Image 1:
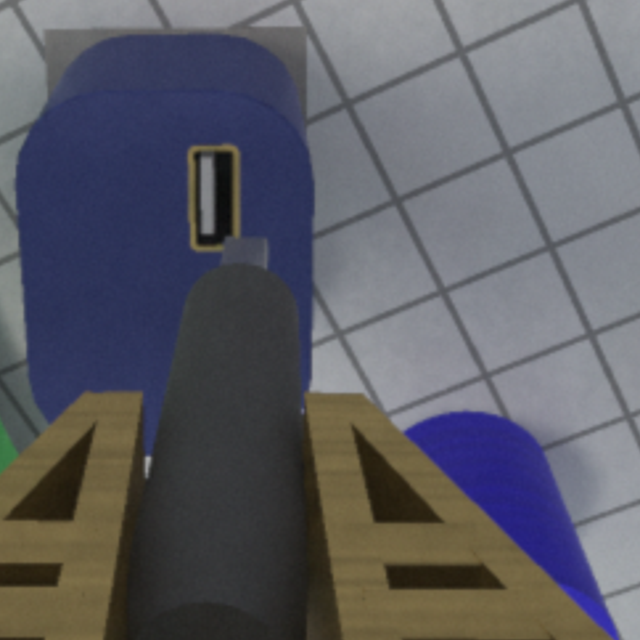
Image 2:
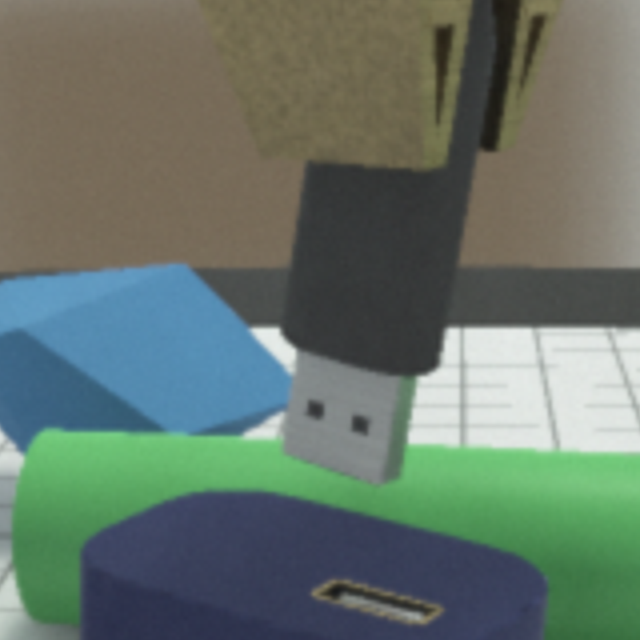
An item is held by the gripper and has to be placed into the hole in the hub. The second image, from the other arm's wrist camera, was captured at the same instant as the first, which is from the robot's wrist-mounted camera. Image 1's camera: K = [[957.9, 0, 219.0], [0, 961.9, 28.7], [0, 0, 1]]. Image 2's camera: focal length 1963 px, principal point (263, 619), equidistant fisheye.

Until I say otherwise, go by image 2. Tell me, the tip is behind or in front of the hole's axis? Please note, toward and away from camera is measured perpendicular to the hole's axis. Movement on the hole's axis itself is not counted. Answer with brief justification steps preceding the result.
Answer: Image 2: tip at (340, 466), hole at (377, 602)
Image 1: tip at (245, 291), hole at (214, 198)
Let g be the gap along the axis, d the offset away from image 2's camera, and s the offset to the right in image 2
s ≈ -4.8 mm
In image 2 it looks 13.5 mm out along the axis: 0.93 g + 0.38 d = 13.5
In image 1 it looks 3.8 mm across the axis (right is positive): -0.85 d - 0.52 s = 3.8
Solving: g = 15.1 mm, d = -1.5 mm
So: In front
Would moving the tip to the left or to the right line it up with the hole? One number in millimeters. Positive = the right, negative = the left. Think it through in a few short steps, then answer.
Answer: Tip at (340, 466), hole at (377, 602)
Gap along the axis ≈ 15.2 mm
Pushed straight in, it lands at (331, 604)
Its miss has a component of 45.8 px to the left
Scale that way ≈ 9.53 px/mm
Offset = 45.8 / 9.53 = 4.8 mm
So: +4.8
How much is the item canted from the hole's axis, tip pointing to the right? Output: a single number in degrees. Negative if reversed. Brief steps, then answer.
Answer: Tip at (340, 466)
20 mm back along its center line: (371, 276)
If it were straight, that would be at (352, 275)
The difference has a component of 18.6 px to the right
At about 10.13 px/mm, that's 18.6 / 10.13 = 1.8 mm
Its rear end leans asin(1.8 / 20) = 5° that way, so its tip points to the left
So: -5
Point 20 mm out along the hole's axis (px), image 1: (209, 283)
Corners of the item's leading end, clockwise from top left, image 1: (224, 235), (268, 237), (266, 345), (223, 344)
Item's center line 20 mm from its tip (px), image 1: (236, 395)
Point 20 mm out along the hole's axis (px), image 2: (391, 420)
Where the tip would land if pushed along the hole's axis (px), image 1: (244, 226)
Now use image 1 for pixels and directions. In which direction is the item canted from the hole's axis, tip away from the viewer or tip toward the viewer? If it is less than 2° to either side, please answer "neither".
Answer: Away
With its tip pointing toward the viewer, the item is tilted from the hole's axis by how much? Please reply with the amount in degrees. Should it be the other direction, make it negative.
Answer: -4
